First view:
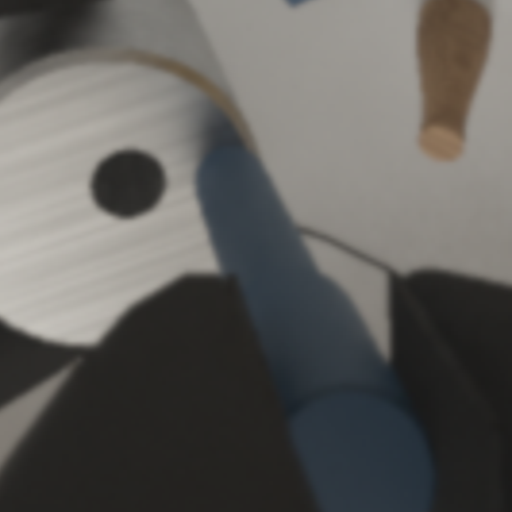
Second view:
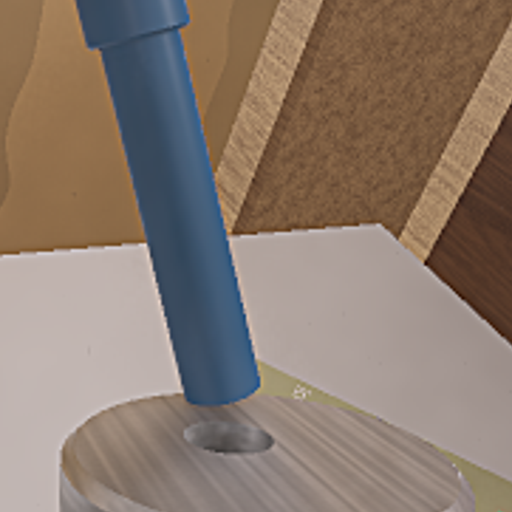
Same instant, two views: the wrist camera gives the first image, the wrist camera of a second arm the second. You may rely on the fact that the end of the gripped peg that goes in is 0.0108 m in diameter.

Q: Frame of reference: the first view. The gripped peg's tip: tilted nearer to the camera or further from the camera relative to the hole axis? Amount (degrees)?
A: further, 16 degrees
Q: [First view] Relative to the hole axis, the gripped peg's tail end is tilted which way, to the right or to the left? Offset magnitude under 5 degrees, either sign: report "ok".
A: ok
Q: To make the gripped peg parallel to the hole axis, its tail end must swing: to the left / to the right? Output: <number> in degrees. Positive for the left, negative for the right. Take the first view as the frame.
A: -1
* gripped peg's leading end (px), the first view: (231, 184)
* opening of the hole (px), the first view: (128, 184)
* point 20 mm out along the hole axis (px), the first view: (151, 272)
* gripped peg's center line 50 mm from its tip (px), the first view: (294, 335)
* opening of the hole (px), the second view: (228, 437)
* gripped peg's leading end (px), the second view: (222, 388)
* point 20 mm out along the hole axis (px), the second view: (235, 278)
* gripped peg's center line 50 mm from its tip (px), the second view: (138, 36)
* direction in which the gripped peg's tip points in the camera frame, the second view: [0.25, 0.96, 0.16]
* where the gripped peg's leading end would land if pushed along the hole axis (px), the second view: (221, 400)
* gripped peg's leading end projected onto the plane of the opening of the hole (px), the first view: (229, 178)
